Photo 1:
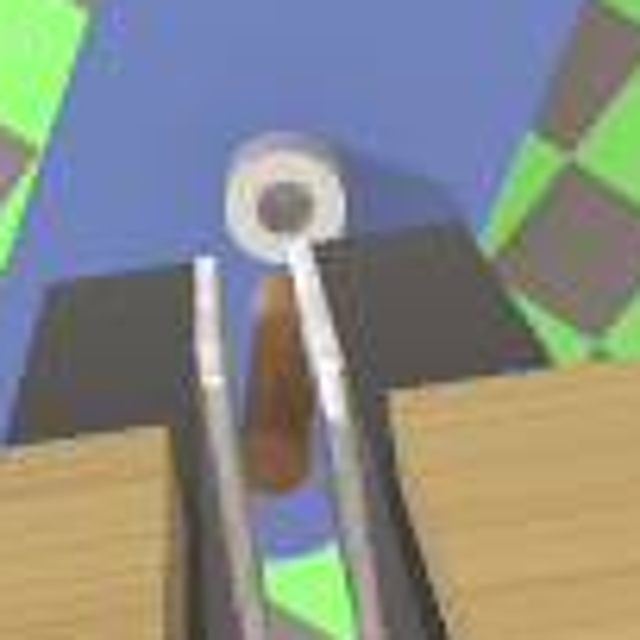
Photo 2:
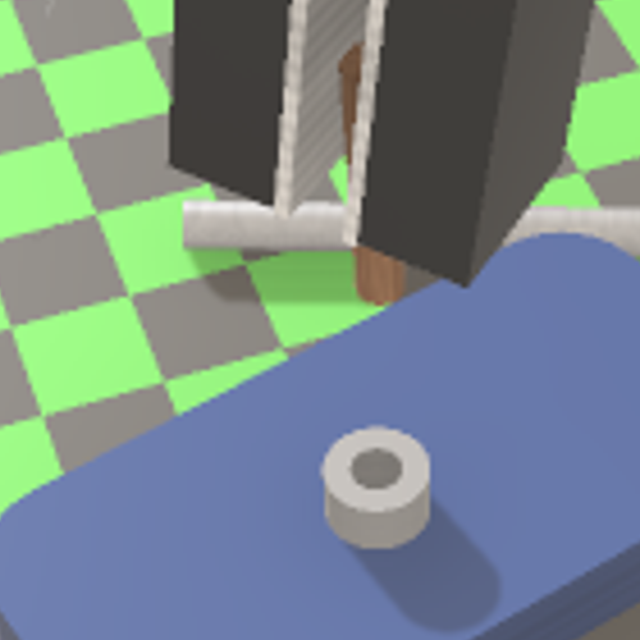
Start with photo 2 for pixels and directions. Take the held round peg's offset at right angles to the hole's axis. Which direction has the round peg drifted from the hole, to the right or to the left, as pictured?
It has drifted to the right.
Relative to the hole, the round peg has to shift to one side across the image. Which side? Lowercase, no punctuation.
left
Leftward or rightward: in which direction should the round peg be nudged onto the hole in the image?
Leftward
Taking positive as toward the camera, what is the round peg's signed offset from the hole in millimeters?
-2 mm
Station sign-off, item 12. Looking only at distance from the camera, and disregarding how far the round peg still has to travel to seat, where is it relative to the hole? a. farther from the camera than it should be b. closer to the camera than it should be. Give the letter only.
a
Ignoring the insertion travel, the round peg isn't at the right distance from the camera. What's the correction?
Bring it closer to the camera.
